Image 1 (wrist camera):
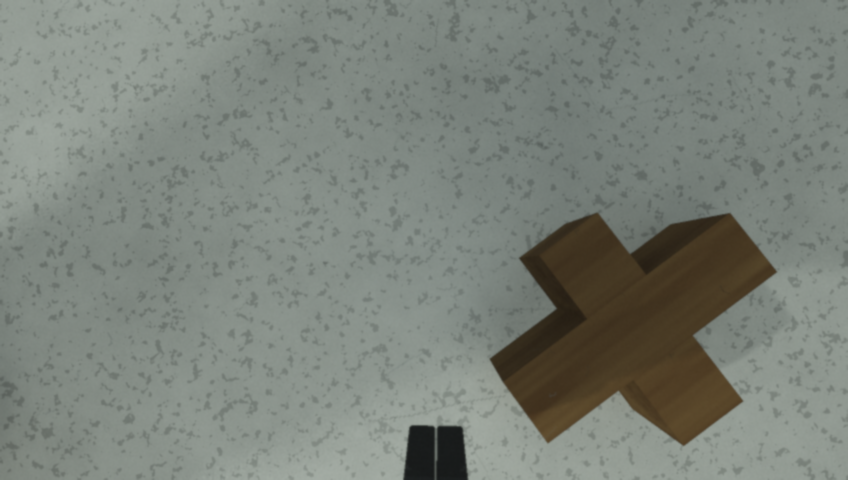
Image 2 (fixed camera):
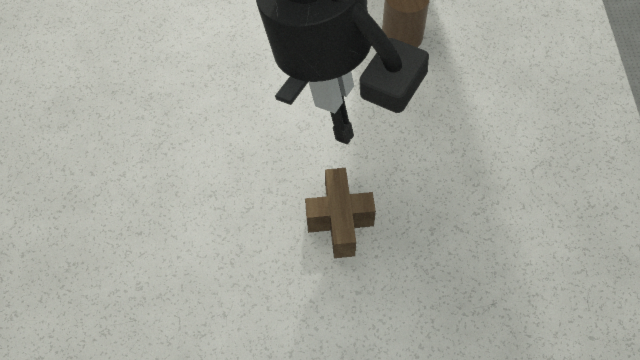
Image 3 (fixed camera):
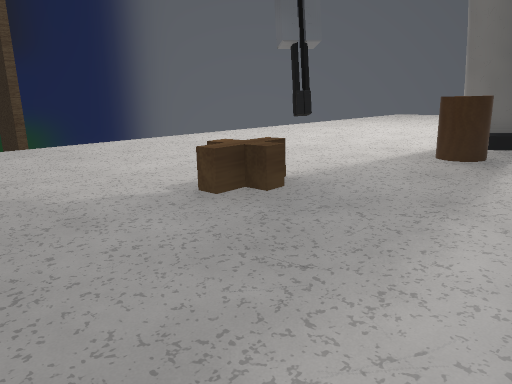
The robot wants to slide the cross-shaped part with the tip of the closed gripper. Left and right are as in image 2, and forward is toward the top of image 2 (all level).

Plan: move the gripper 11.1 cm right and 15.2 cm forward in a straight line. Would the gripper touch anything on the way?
No
